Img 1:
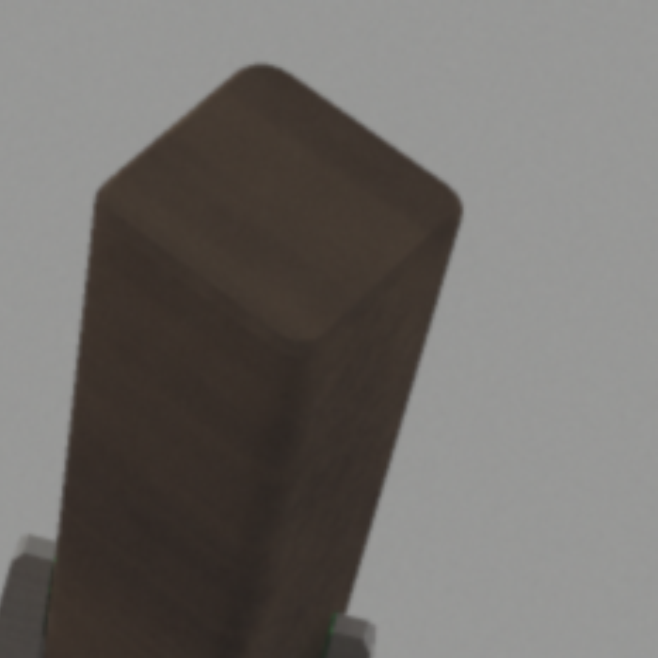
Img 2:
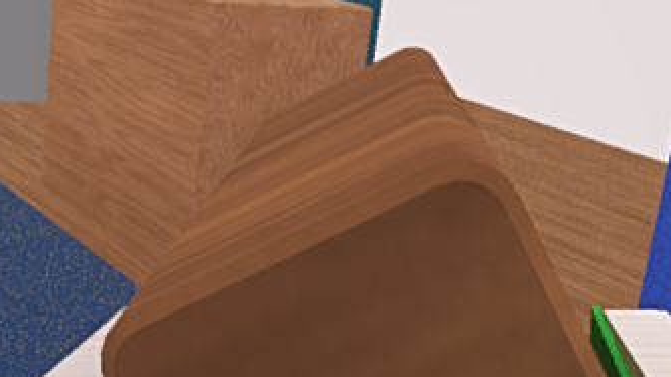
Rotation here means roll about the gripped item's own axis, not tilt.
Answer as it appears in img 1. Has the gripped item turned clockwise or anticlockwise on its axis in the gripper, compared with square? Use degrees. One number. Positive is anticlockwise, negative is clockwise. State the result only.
-26
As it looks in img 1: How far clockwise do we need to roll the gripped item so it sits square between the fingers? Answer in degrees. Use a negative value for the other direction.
-26
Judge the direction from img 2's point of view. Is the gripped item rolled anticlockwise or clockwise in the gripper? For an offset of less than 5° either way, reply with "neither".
Anticlockwise
